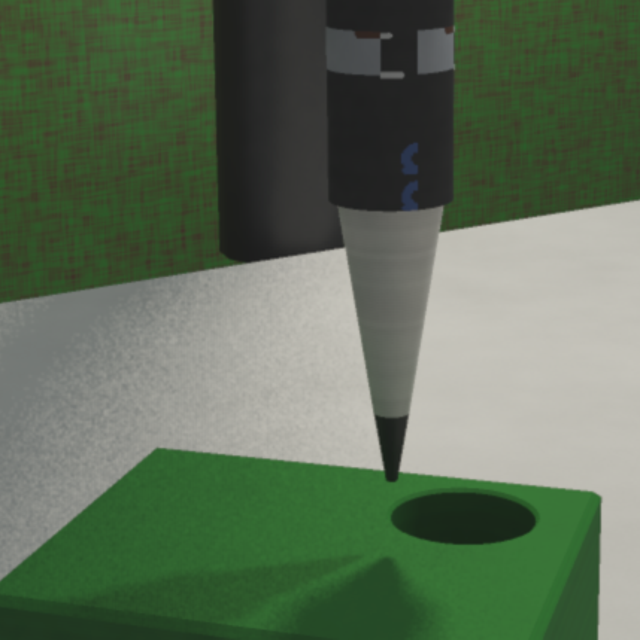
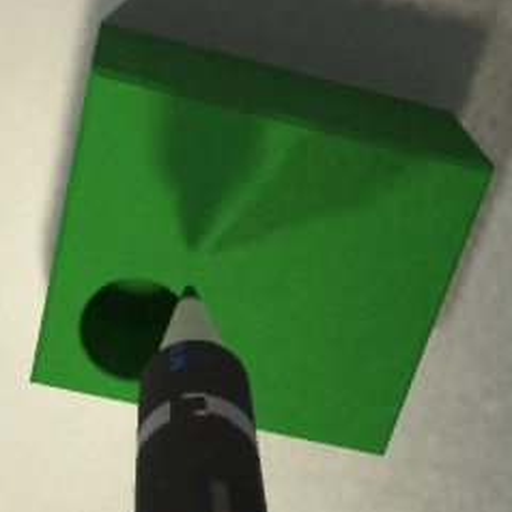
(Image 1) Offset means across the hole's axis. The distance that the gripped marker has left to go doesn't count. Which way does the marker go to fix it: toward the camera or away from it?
Away from the camera, 14.2 mm.
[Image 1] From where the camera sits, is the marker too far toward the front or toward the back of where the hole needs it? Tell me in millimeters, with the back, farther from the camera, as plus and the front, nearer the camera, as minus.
-14.2 mm
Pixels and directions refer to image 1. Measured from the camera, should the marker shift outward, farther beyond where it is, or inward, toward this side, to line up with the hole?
Outward
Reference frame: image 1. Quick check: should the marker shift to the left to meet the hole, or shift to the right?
It should shift to the right.
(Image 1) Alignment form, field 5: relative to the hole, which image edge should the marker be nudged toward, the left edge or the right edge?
Right edge
